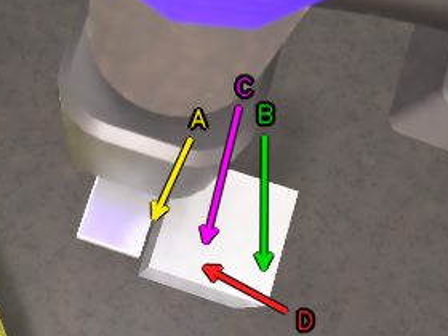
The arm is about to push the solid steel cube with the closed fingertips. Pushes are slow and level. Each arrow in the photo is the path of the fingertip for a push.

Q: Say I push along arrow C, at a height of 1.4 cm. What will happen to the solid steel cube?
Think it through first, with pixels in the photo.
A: The push goes from (238, 108) to (205, 241).
In the photo, it goes mostly down.
The center of mass is at (211, 236). Projected to the push's height, it's at (206, 239).
The push's line passes through the center of mass.
Pushing down, through the center of mass, slides it with almost no turn.
Answer: It slides along with almost no turn.
